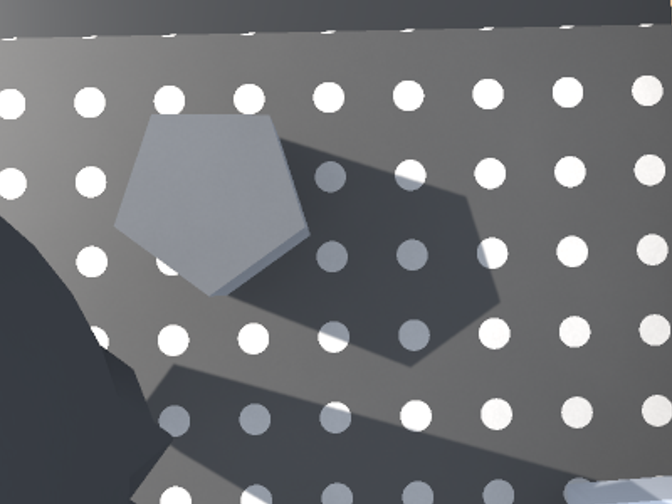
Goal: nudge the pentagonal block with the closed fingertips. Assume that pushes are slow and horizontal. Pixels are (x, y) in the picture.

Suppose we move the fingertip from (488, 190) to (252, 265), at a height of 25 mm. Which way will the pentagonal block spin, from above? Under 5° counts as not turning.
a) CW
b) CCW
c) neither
a
